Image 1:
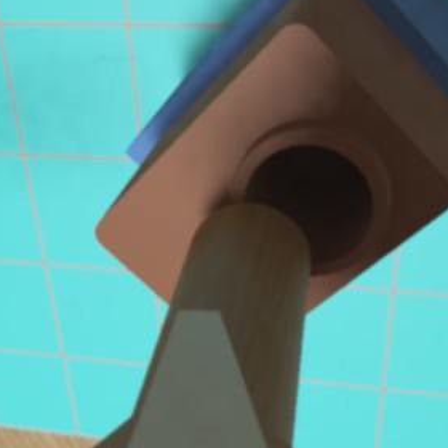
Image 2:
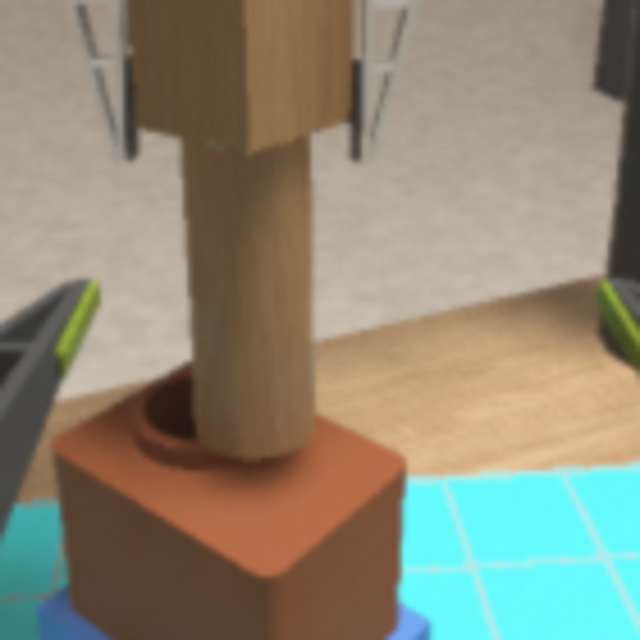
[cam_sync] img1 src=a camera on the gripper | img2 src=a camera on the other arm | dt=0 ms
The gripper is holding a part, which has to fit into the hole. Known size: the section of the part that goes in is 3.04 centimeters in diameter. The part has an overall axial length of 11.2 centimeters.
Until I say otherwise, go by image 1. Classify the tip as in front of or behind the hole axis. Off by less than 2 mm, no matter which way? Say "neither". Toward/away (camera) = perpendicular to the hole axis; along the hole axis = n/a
Behind
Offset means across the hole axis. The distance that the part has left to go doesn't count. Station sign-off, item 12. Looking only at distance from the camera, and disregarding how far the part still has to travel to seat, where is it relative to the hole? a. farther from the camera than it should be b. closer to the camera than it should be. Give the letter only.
a
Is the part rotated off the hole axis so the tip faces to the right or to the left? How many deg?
4.7° left
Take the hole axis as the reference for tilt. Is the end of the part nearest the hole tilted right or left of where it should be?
left
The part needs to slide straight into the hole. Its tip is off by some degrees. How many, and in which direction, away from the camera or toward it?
2.1 degrees, away from the camera.
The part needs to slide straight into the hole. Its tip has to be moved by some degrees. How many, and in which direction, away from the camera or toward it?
2.1 degrees, toward the camera.
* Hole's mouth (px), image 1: [307, 207]
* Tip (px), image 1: [249, 259]
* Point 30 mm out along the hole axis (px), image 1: [287, 270]
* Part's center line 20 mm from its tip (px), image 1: [240, 301]
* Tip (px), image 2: [255, 426]
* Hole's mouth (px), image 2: [201, 406]
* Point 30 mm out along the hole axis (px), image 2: [197, 308]
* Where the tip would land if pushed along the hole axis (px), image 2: [256, 434]
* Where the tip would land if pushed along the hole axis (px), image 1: [251, 255]
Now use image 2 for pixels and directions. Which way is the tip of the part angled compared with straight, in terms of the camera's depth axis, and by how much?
Toward the camera, 5.1°
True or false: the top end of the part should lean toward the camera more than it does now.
True
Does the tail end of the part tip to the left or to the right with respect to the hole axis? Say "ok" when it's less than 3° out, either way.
ok
